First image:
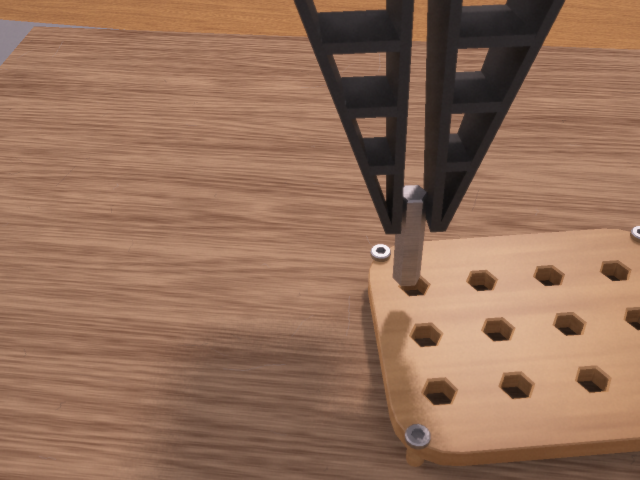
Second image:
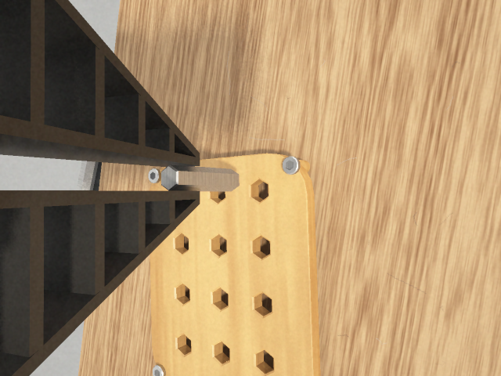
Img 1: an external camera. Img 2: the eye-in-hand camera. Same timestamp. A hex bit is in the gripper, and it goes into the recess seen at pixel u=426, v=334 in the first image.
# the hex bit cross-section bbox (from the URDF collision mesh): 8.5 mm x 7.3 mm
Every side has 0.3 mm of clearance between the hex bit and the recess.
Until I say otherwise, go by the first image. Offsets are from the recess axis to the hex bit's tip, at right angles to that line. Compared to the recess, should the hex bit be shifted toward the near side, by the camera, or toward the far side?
Toward the near side, 13 mm.
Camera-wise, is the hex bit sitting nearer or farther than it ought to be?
farther
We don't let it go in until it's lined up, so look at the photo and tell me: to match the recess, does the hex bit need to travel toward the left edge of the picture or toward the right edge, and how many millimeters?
Toward the right edge, 8 mm
